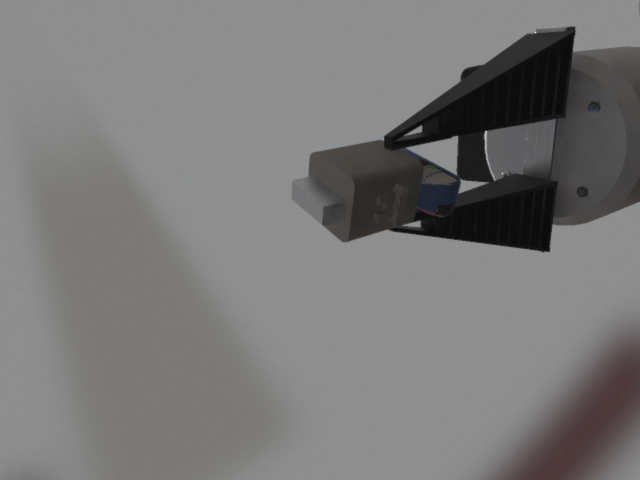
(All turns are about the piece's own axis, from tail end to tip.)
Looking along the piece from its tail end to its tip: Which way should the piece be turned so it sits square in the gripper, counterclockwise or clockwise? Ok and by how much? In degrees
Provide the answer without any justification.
13° clockwise
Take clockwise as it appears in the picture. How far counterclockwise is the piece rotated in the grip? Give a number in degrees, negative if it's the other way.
-13
